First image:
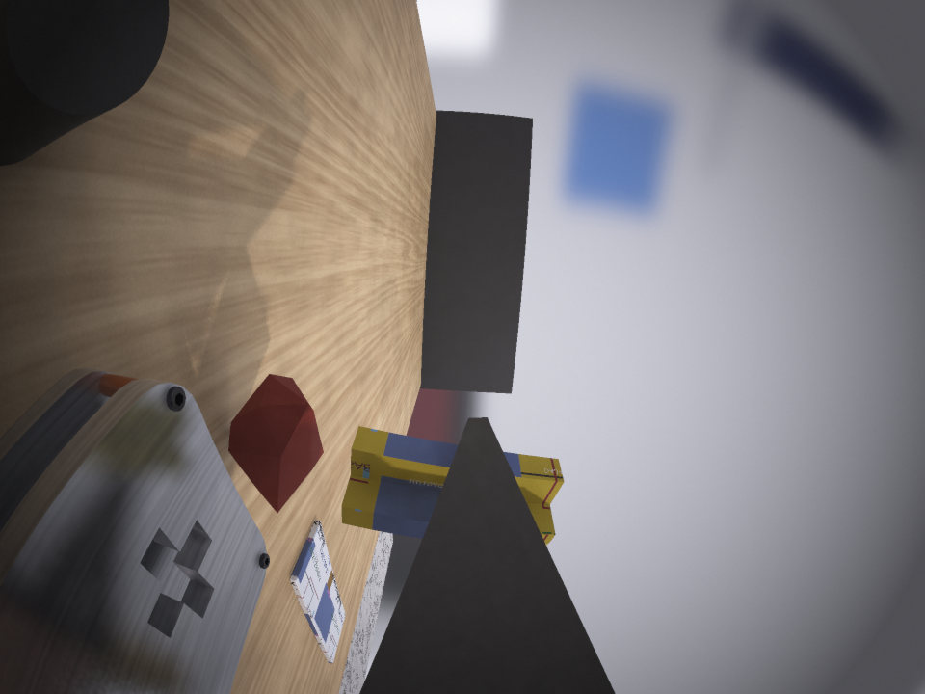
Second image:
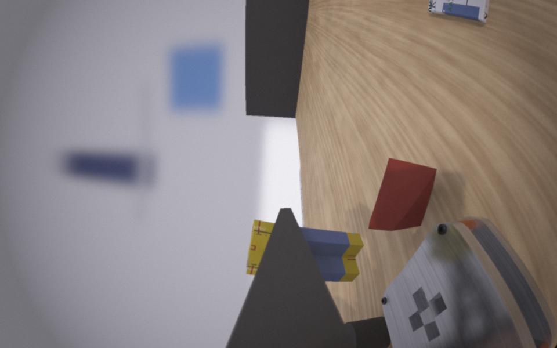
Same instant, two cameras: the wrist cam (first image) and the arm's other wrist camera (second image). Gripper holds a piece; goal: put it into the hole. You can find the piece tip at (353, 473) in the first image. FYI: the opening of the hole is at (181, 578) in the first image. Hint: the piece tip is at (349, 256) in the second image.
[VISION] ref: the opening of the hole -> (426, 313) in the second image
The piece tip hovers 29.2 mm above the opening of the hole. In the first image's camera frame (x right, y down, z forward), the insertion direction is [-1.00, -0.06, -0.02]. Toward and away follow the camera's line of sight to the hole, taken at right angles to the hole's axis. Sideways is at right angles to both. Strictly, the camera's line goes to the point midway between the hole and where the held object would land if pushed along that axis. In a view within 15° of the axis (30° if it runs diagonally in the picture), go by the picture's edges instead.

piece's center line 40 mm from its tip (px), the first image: (519, 499)
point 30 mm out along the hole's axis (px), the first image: (317, 620)
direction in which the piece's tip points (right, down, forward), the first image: [-0.98, -0.19, -0.10]
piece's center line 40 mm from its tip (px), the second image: (264, 247)
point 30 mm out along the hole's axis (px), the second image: (366, 330)
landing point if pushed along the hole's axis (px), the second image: (399, 251)
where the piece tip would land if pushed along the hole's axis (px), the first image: (246, 456)
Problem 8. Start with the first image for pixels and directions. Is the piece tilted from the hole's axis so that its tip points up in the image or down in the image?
up
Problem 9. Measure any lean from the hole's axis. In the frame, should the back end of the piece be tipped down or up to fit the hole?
up
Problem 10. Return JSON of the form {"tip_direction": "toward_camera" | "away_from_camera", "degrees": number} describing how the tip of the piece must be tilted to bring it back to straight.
{"tip_direction": "away_from_camera", "degrees": 7.7}
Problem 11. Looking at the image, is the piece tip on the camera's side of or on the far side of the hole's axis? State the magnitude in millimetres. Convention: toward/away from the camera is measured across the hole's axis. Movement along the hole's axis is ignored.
far side, 18 mm
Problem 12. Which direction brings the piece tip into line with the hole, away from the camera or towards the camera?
towards
